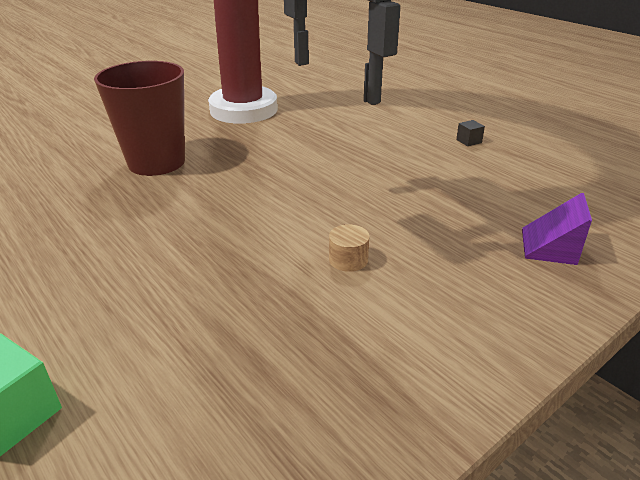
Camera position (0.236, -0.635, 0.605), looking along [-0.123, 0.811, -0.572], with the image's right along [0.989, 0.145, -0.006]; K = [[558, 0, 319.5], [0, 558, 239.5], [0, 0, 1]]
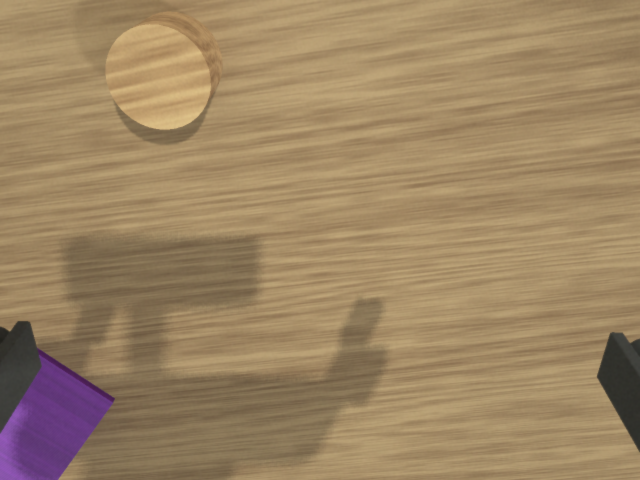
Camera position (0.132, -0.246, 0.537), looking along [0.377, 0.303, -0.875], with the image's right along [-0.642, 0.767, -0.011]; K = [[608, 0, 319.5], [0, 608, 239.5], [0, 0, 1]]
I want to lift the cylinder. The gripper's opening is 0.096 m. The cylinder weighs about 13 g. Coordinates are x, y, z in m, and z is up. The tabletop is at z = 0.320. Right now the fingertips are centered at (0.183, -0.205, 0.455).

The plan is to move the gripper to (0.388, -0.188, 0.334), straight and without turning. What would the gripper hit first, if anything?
The wedge

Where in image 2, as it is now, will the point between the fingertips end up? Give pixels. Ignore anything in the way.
(74, 459)

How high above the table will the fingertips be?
0.014 m

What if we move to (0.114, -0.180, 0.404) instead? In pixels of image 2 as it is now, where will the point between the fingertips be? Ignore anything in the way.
(617, 59)

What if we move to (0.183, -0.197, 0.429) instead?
(348, 287)

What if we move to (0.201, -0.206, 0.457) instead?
(248, 412)

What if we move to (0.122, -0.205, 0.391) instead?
(498, 1)

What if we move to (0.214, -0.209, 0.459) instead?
(193, 453)

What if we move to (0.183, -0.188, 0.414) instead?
(374, 271)

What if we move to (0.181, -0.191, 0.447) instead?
(380, 351)
